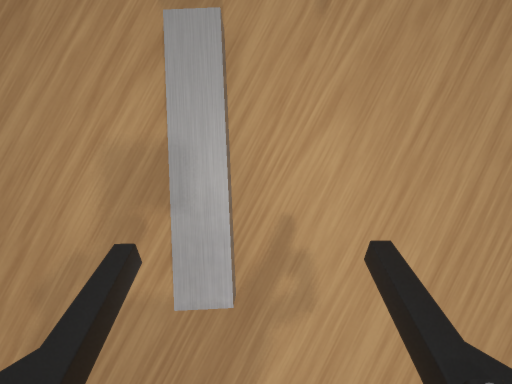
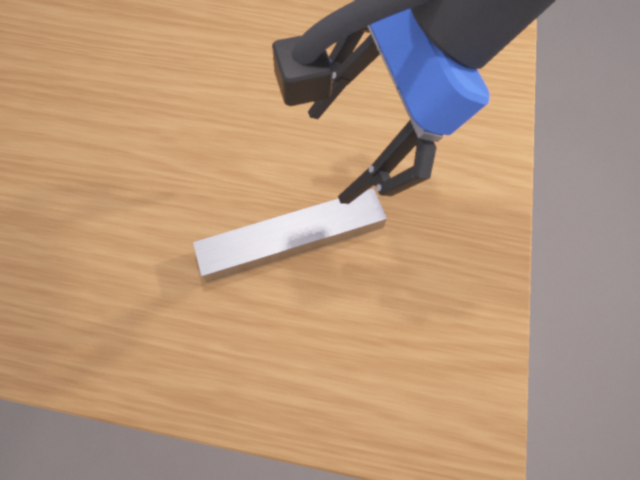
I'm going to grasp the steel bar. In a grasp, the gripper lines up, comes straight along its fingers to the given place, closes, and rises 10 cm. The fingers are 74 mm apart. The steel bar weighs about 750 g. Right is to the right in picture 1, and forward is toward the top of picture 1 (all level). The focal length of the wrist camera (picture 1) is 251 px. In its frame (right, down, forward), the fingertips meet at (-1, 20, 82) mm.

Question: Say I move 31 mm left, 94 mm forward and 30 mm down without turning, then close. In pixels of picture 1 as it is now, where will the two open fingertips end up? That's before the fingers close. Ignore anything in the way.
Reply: (102, 30) and (266, 28)

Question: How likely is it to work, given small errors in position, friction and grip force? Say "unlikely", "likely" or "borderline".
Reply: unlikely

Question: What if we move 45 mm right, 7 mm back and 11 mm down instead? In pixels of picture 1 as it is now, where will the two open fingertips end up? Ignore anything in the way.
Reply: (276, 266) and (477, 263)

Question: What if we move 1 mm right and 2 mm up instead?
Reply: (140, 254) and (372, 251)
